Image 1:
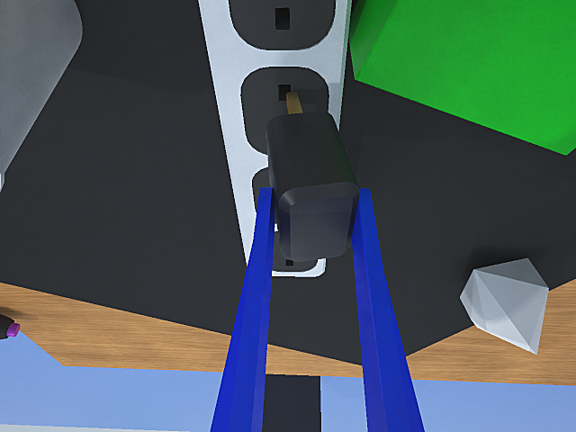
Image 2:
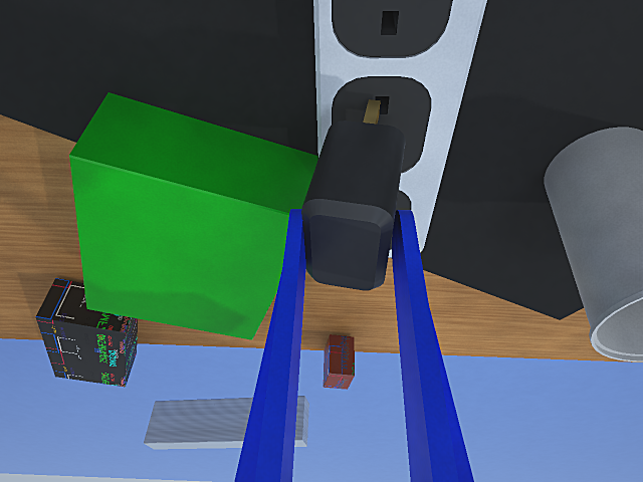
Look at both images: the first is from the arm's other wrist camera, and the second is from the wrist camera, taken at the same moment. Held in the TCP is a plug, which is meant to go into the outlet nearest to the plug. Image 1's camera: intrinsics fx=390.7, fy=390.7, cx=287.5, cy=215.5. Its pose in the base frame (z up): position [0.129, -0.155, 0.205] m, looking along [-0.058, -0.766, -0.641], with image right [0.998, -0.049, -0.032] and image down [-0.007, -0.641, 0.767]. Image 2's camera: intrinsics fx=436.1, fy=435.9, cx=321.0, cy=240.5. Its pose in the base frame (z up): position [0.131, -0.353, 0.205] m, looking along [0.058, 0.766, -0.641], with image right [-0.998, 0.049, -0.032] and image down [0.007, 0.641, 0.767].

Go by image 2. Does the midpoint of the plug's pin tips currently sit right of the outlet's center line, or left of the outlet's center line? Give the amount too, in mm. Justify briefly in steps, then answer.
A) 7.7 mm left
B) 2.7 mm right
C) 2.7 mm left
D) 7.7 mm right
Leading end at [371, 133], outlet at [378, 131]
Gap along the axis ≈ 2.5 mm
Pushed straight in, it lands at [371, 129]
Its miss has a component of 7.2 px left
Scale that way ≈ 2.7 px/mm
Offset = 7.2 / 2.7 = 2.7 mm
Final answer: C

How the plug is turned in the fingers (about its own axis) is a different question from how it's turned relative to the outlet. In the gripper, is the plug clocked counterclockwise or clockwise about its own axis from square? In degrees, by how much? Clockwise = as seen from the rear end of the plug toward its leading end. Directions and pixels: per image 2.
0 deg

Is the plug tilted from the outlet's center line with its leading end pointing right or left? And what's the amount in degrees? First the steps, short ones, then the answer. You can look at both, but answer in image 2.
Leading end at [371, 133]
50 mm back along its center line: [349, 233]
If it were straight, that would be at [379, 236]
The difference has a component of 29.6 px left
At about 3.38 px/mm, that's 29.6 / 3.38 = 8.8 mm
Its rear end leans asin(8.8 / 50) = 10° that way, so its leading end points right
Final answer: Right, 10 deg

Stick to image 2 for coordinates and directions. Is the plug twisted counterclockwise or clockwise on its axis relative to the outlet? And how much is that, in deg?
0 deg
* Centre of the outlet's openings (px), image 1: [285, 116]
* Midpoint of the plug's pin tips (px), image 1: [291, 121]
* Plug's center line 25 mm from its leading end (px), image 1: [302, 161]
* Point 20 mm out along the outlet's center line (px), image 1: [283, 147]
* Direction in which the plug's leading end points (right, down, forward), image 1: [-0.15, -0.76, 0.63]
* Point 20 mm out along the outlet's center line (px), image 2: [382, 166]
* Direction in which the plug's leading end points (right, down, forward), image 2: [0.21, -0.75, 0.63]
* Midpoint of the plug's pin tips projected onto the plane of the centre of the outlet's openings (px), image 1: [292, 117]

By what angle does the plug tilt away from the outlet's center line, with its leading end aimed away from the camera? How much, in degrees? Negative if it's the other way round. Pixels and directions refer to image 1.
0

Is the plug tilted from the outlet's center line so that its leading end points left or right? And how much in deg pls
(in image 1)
Left, 10 deg

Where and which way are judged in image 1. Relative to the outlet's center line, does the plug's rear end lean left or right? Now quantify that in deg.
Right, 10 deg
